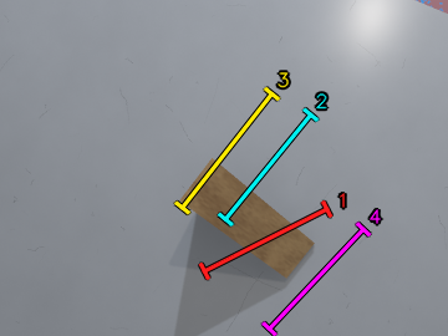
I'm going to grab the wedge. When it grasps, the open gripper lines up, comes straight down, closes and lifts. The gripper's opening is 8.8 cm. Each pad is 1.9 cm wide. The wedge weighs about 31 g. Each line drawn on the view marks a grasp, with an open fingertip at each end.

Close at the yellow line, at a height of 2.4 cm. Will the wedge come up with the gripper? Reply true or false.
true
